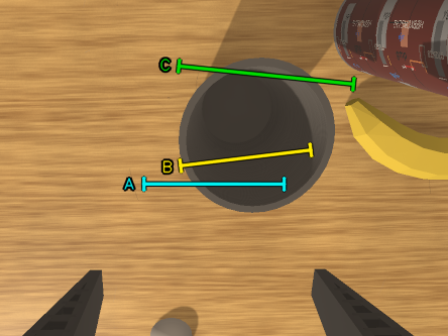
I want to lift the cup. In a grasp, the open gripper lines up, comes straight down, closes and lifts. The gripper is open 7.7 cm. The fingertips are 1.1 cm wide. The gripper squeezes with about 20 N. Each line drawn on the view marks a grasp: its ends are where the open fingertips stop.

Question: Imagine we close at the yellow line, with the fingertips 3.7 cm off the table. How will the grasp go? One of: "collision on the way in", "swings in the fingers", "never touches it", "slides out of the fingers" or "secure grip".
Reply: secure grip
